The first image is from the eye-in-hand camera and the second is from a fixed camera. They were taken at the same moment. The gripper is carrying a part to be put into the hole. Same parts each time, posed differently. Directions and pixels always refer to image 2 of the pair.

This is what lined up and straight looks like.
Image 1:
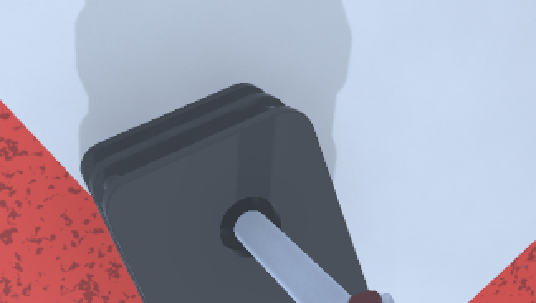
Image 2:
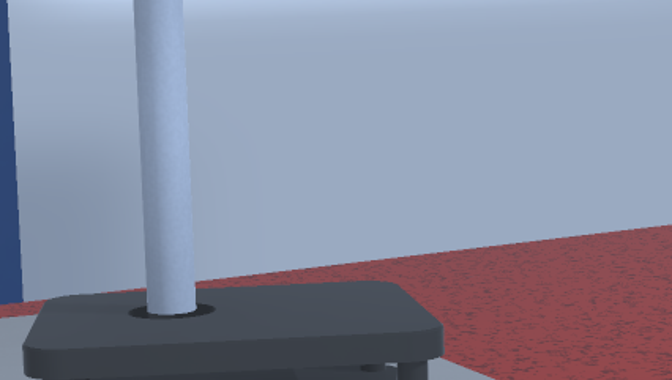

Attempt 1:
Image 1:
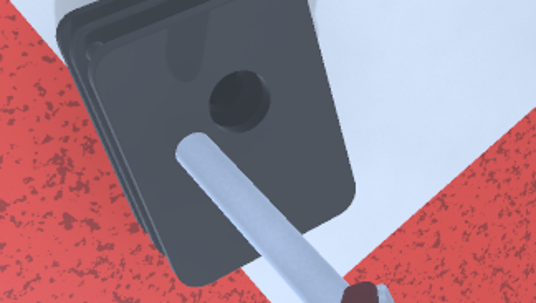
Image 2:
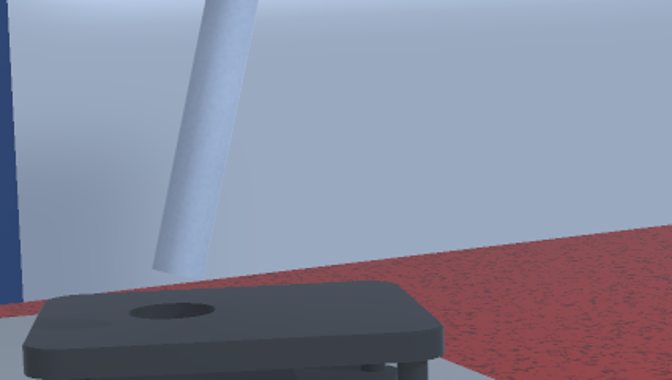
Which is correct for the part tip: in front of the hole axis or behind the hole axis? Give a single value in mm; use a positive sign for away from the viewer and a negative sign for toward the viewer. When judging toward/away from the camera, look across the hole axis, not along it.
-16.4
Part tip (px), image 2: (177, 273)
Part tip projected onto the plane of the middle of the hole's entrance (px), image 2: (180, 327)
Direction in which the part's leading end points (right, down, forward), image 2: [-0.20, 0.98, 0.00]

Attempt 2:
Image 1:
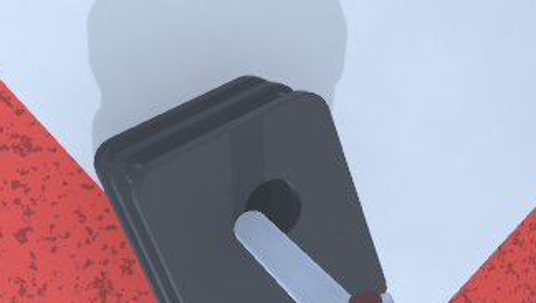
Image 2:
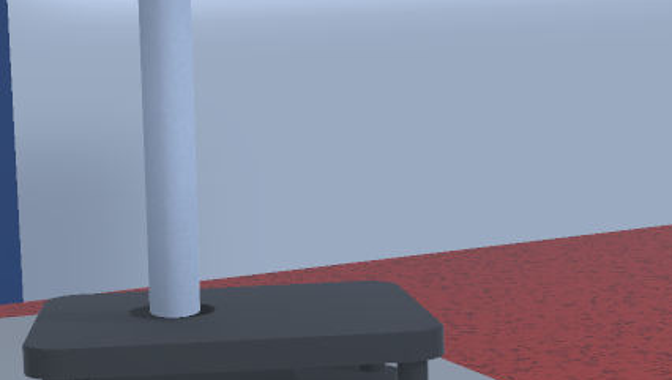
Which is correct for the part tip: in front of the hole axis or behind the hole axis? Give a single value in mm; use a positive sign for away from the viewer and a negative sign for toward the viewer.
-7.6
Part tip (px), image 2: (175, 310)
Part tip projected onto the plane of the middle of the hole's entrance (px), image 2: (175, 318)
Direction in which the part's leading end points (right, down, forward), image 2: [0.03, 0.98, 0.20]

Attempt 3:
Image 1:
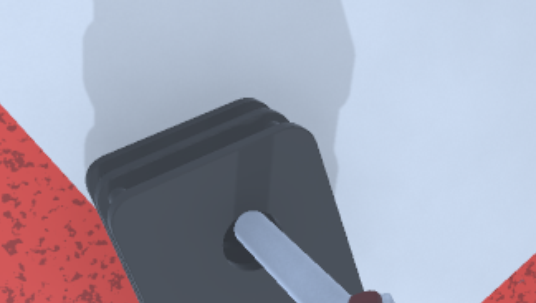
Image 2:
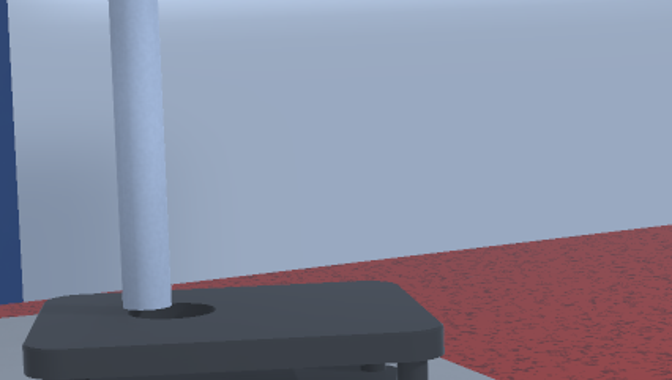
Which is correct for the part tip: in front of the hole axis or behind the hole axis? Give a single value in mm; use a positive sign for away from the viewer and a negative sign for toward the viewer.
0.5
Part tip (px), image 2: (147, 305)
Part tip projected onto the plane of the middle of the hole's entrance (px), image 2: (147, 311)
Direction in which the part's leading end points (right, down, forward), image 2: [0.04, 1.00, 0.08]

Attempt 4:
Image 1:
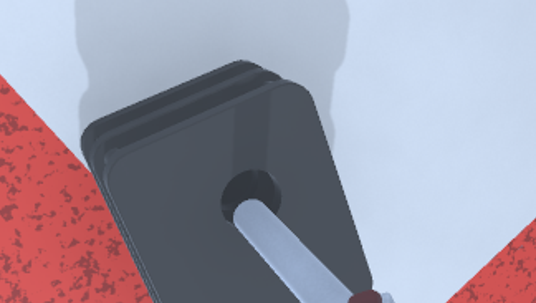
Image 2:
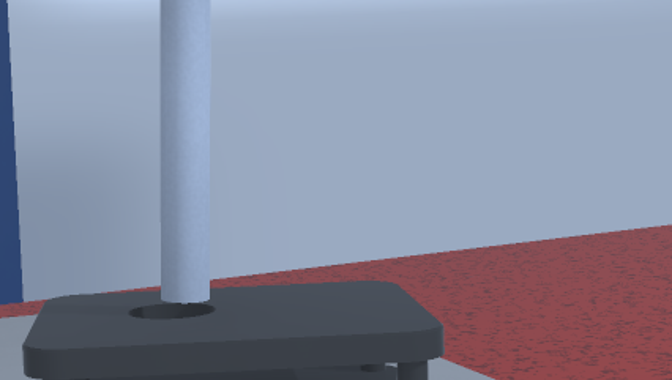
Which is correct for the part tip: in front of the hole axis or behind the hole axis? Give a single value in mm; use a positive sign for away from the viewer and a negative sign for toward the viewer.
-2.2
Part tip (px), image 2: (185, 298)
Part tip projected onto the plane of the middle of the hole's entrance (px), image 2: (185, 312)
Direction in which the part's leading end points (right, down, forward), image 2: [0.00, 0.99, 0.10]
